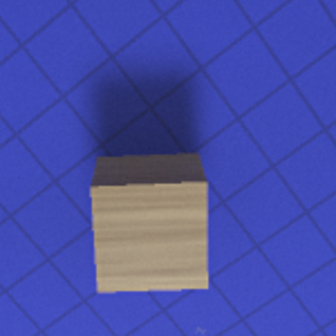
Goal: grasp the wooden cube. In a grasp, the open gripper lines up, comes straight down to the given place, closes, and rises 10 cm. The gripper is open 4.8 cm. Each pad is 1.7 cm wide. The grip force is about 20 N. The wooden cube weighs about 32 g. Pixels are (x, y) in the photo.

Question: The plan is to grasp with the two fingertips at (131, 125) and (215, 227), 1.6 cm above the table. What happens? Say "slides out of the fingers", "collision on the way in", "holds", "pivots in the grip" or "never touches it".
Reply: collision on the way in
